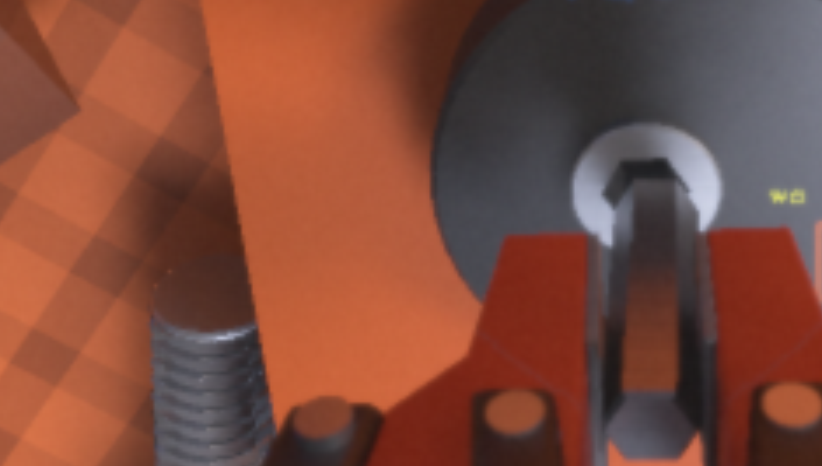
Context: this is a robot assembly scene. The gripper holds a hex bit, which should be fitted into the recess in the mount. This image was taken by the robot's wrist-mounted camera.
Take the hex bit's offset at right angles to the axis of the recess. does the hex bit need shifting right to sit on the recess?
no

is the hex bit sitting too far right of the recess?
yes

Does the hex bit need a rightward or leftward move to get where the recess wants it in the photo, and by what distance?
Leftward, 1 mm

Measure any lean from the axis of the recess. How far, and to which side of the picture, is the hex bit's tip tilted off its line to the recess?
3° to the right
